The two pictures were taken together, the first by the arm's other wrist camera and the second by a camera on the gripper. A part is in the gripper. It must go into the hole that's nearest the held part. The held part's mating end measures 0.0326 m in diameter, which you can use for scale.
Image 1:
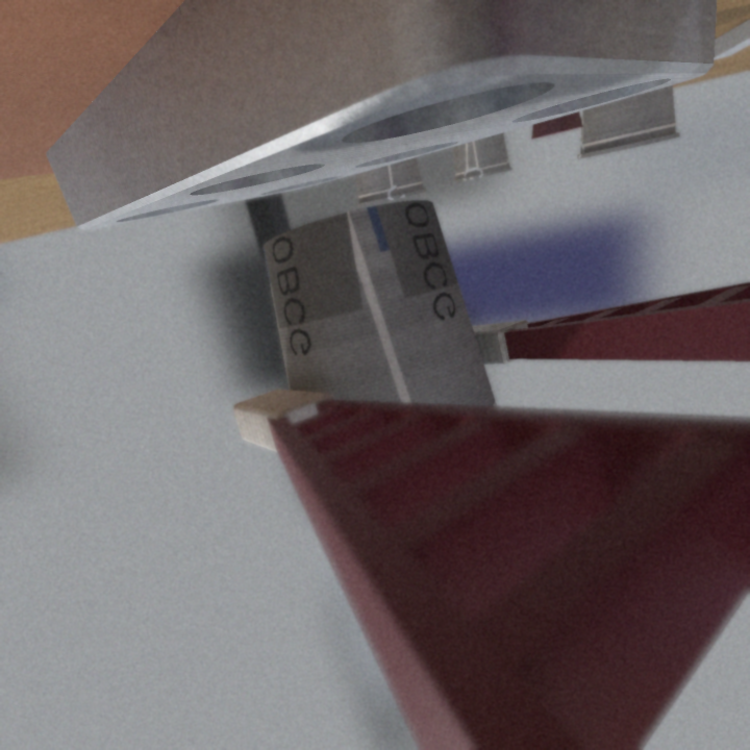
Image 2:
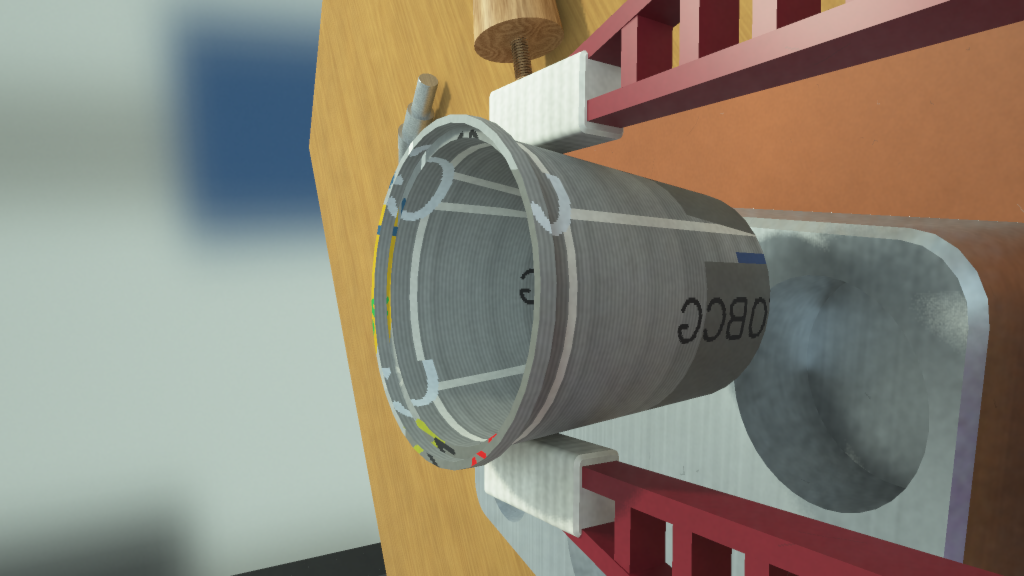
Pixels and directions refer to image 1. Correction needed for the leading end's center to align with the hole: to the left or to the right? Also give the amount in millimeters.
20 mm right
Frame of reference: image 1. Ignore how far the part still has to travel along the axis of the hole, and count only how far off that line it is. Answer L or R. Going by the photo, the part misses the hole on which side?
L
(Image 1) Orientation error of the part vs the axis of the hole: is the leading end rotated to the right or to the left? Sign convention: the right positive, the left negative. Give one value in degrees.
-3
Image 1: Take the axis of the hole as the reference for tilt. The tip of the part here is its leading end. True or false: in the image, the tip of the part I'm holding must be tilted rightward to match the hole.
True
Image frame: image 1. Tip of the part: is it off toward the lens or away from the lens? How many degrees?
Away from the lens, 11°
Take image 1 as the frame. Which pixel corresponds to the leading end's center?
(348, 227)
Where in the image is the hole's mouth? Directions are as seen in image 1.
(443, 116)
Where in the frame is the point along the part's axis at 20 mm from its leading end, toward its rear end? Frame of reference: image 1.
(373, 330)
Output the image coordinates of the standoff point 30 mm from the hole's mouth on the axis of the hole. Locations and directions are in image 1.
(466, 285)
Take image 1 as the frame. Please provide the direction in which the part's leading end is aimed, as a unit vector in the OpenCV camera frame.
[-0.24, -0.96, -0.17]
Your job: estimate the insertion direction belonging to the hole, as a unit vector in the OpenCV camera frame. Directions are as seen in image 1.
[-0.21, -0.91, -0.36]
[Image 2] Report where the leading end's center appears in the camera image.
(682, 295)
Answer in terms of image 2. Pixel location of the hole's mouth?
(816, 392)
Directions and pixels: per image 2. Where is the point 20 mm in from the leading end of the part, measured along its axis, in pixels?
(586, 293)
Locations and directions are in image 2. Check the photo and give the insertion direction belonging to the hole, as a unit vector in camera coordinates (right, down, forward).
[0.91, -0.07, 0.40]
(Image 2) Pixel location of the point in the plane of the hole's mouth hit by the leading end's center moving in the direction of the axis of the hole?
(751, 288)
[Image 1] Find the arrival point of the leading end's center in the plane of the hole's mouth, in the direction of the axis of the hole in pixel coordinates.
(329, 144)
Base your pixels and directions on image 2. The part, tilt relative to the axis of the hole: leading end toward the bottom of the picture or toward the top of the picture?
down
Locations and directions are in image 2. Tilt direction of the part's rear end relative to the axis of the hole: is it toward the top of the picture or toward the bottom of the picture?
up
